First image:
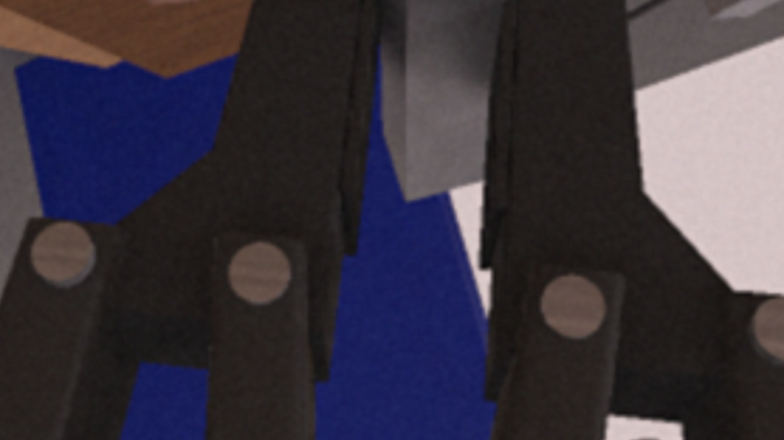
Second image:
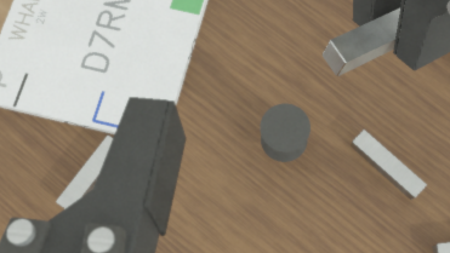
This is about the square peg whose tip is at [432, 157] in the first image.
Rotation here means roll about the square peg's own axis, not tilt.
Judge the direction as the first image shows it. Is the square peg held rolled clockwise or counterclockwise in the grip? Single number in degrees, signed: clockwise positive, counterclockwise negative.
-22
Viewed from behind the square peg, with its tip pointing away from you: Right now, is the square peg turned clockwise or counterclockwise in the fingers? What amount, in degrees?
Counterclockwise, 22 degrees
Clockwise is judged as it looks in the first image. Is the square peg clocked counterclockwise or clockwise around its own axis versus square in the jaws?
Counterclockwise
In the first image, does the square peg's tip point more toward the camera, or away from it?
Away
